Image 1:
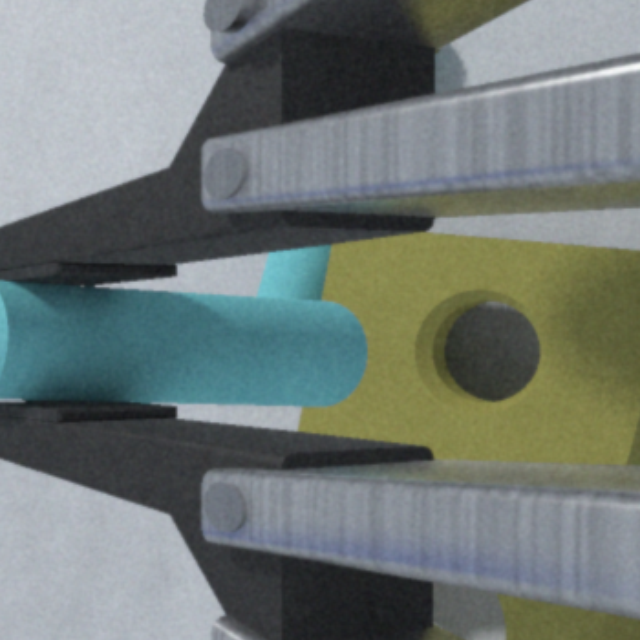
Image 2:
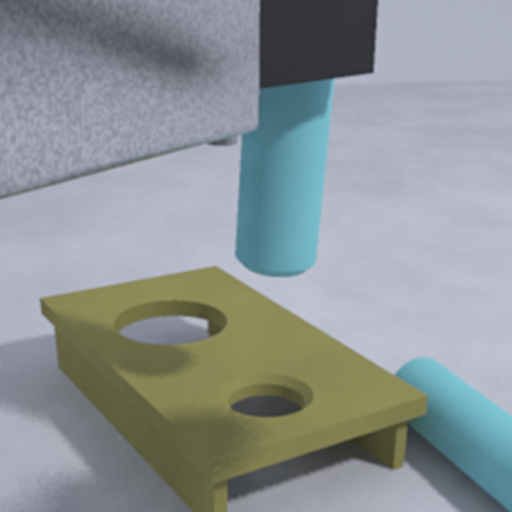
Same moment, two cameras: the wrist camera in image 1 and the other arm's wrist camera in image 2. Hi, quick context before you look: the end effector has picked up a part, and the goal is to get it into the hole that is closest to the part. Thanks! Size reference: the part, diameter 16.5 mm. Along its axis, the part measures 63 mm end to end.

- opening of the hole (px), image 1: (475, 351)
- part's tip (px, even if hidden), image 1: (329, 354)
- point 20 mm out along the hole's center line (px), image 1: (383, 353)
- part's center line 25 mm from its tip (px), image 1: (195, 348)
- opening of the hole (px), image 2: (266, 394)
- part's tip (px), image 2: (275, 266)
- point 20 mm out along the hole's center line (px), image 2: (267, 308)
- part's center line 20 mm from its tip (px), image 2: (282, 169)
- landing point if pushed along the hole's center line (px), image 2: (272, 391)
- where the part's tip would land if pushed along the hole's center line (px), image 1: (463, 352)

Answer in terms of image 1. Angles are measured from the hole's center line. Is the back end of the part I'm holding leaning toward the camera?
No.

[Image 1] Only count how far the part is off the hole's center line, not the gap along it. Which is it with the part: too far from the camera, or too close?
Too far from the camera, 1.9 mm.

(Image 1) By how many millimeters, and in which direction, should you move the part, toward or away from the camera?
1.9 mm toward the camera

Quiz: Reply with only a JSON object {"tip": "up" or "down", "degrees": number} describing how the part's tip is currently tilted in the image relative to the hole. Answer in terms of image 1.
{"tip": "down", "degrees": 2.7}

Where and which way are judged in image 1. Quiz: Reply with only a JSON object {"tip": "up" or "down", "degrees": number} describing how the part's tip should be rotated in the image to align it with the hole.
{"tip": "up", "degrees": 2.7}

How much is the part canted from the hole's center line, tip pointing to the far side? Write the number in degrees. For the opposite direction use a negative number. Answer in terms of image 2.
+0.6

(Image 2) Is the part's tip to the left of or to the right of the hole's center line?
right

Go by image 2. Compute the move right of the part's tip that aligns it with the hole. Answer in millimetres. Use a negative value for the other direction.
-1.3
